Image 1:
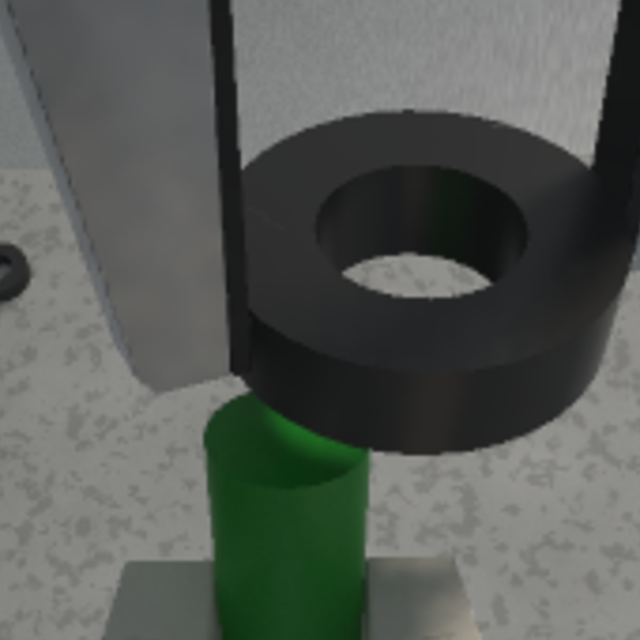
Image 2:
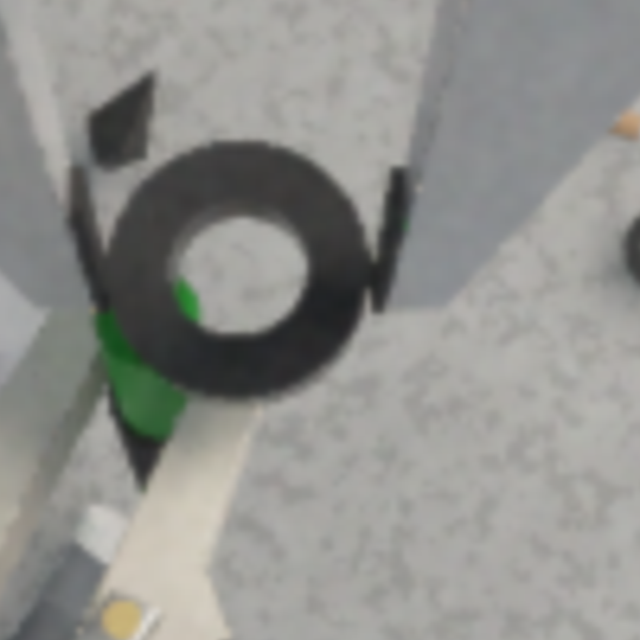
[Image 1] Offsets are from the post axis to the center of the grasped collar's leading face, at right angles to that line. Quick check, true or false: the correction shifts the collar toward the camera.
True

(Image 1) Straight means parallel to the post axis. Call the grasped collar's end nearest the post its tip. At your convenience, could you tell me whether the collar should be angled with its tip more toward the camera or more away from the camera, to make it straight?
Toward

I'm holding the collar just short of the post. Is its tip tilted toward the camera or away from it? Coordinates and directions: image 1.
Away from the camera.

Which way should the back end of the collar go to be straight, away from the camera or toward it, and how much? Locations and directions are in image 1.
Away from the camera, 8 degrees.

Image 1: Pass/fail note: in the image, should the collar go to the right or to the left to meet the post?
To the left
